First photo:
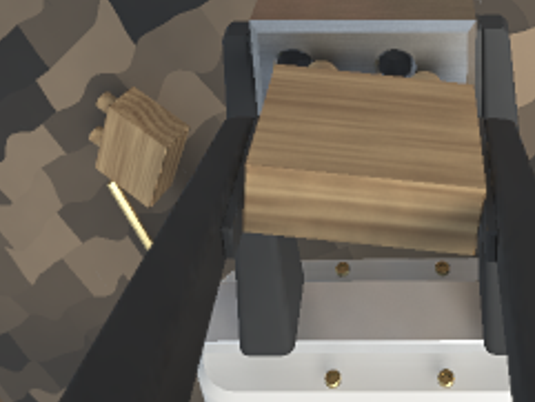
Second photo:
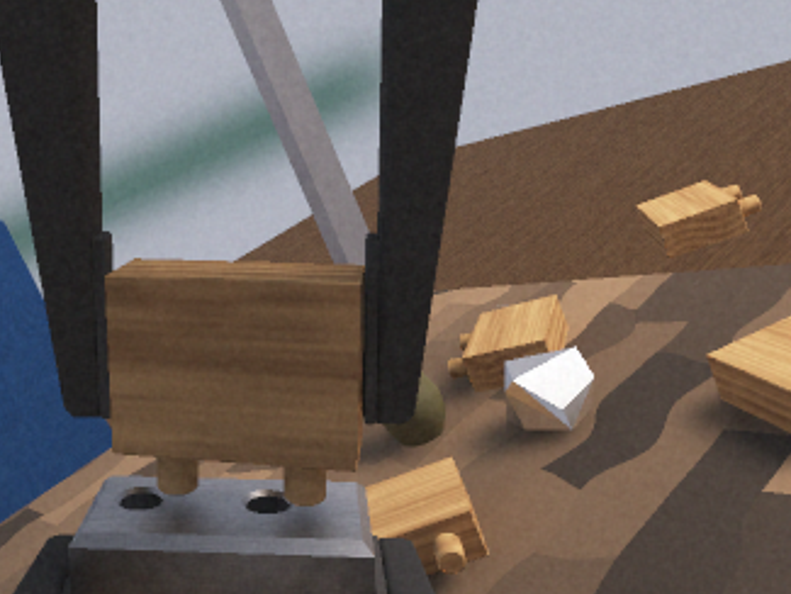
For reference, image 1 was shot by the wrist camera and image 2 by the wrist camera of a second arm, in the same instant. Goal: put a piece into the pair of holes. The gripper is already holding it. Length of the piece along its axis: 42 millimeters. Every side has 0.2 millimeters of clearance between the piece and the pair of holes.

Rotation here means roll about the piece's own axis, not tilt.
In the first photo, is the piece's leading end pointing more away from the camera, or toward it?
away

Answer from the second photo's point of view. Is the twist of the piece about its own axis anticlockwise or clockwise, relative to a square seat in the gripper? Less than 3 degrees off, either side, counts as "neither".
clockwise

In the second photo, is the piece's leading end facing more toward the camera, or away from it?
away
